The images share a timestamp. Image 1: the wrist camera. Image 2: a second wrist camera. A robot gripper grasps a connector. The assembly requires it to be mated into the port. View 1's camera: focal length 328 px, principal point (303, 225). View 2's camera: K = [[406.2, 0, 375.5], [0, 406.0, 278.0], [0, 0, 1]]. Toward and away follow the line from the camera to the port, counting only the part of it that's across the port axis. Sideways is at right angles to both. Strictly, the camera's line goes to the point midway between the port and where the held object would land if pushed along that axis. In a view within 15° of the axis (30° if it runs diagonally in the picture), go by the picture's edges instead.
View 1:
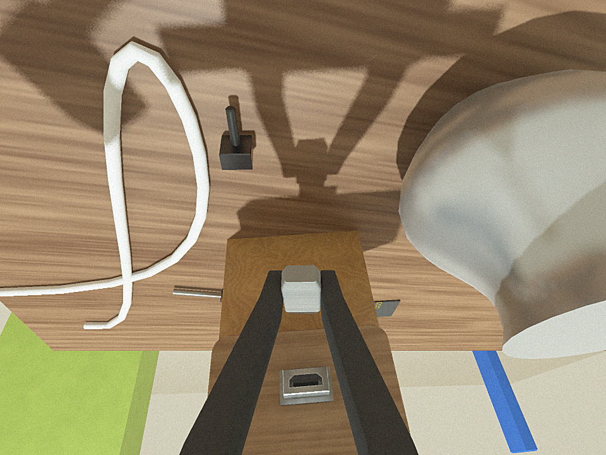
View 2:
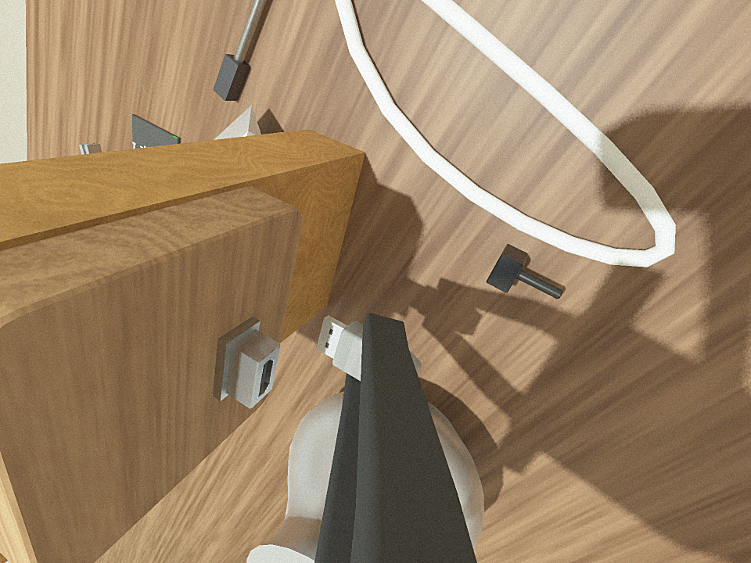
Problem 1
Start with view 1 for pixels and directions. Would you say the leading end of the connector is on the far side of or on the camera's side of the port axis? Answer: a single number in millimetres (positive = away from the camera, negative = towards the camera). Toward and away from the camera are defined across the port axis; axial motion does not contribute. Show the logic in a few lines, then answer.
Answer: View 1: tip at (303, 309), port at (305, 380)
View 2: tip at (322, 330), port at (266, 377)
Let g be the gap along the axis, d the offset away from view 1's camera, and s the offset to the right in view 1
s ≈ -0.2 mm
In view 1 it looks 31.4 mm out along the axis: 0.22 g + 0.98 d = 31.4
In view 2 it looks 8.0 mm out along the axis: 0.93 g + 0.24 d + 0.27 s = 8.0
Solving: g = 0.4 mm, d = 31.9 mm
=> +31.9

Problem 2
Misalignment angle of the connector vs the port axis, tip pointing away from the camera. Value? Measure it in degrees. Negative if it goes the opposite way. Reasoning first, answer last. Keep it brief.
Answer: If it were straight, the connector would be seen about 23° from end-on
It's seen about 22° from end-on
Its rear end leans 23 - 22 = 1° towards the camera, so its tip points away from the camera
=> +1

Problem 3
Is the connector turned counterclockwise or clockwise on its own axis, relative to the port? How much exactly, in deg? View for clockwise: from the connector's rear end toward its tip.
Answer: clockwise, 4°
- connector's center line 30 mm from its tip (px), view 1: (301, 282)
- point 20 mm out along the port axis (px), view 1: (305, 367)
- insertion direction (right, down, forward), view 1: [0.01, 0.61, 0.79]
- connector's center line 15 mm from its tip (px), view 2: (357, 349)
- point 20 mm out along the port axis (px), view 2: (320, 410)
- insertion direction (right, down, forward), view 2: [-0.86, -0.43, 0.26]
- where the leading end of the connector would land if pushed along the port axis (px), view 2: (322, 330)
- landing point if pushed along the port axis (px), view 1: (303, 310)

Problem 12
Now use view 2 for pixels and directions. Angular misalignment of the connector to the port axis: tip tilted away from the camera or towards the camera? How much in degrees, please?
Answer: away, 2°
